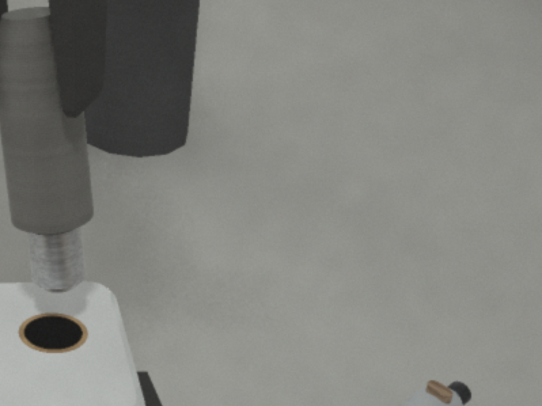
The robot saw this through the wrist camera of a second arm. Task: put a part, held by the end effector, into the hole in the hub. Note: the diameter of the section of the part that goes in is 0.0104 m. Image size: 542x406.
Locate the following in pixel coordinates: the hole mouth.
(53, 332)

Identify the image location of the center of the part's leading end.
(59, 283)

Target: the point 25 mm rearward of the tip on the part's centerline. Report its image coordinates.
(46, 160)

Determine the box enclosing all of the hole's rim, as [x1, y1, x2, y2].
[23, 316, 82, 350]

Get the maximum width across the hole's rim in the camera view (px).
59

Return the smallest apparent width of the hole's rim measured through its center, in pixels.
34

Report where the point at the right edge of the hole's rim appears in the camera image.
(82, 333)

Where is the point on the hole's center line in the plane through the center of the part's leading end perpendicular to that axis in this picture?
(53, 294)

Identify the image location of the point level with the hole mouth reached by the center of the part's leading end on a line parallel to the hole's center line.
(59, 320)

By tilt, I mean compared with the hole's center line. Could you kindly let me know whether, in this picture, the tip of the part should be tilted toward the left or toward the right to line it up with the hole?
The tip should be tilted toward the left.

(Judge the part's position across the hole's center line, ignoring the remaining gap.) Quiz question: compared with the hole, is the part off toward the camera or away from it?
Away from it

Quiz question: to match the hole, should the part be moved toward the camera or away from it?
Toward it

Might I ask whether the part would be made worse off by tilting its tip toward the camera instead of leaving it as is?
Yes

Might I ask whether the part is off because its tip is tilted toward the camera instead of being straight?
Yes
